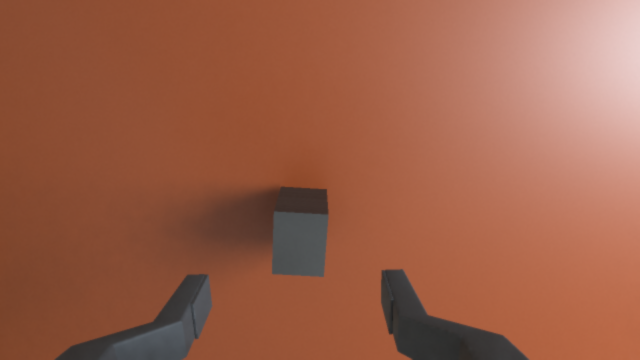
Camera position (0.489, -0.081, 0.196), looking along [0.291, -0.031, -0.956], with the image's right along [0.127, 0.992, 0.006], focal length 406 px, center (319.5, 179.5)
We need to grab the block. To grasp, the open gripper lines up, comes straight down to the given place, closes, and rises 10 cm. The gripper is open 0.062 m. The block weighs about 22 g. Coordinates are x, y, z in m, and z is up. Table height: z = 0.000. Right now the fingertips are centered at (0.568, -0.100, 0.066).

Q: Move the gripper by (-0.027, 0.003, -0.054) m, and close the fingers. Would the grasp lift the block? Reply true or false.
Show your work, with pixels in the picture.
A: Open fingertips: (234, 176) and (365, 173)
Their height above the table: 0.012 m
Way in: clear.
Between the pads: nothing. They close 0.003 m to the side of it.
Answer: false

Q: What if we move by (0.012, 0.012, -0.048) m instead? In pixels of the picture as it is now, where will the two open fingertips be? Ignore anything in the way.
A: (264, 255) and (392, 251)

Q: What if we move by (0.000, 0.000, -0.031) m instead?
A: (228, 251) and (370, 247)
